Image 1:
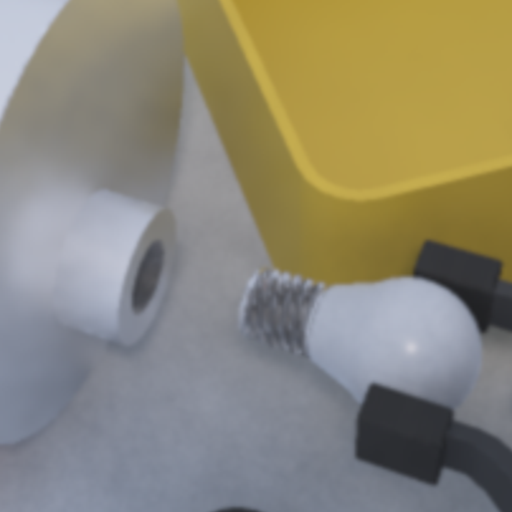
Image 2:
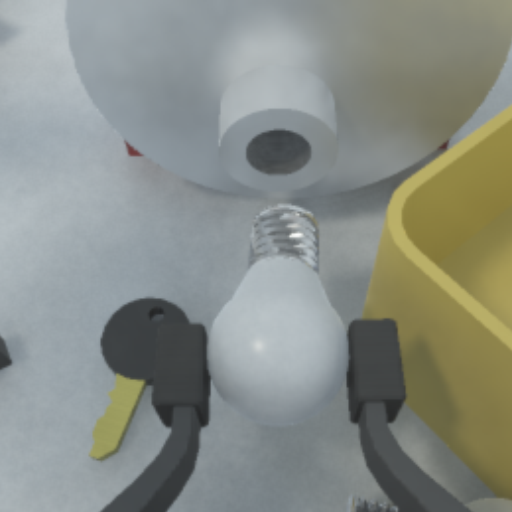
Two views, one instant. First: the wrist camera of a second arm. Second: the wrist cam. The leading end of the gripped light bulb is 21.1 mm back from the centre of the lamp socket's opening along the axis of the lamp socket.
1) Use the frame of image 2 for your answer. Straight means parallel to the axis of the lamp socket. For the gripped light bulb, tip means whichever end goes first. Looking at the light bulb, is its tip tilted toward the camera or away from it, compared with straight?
away
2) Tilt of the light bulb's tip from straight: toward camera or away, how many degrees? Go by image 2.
Away, 6°
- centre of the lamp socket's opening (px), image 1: [148, 276]
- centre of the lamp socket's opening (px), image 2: [278, 153]
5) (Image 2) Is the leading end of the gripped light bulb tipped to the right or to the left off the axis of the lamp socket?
right
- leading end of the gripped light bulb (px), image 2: [285, 226]
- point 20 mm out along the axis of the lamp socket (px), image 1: [247, 308]
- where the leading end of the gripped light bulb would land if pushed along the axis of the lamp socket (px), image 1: [149, 267]
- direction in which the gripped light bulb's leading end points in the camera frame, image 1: [-0.86, -0.20, 0.46]
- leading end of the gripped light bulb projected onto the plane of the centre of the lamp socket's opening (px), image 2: [283, 148]
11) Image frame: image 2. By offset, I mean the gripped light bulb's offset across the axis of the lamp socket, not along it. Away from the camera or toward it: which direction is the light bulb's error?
Toward the camera.
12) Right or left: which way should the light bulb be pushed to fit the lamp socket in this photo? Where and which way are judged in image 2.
It should be pushed to the left.
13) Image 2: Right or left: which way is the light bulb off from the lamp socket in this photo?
It's off to the right.
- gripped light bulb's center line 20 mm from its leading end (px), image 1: [356, 333]
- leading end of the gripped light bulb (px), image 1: [254, 300]
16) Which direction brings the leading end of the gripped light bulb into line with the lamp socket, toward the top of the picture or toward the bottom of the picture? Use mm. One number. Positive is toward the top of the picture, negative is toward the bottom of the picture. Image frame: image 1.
-2
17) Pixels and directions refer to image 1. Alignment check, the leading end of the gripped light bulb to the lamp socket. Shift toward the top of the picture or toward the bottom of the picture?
down
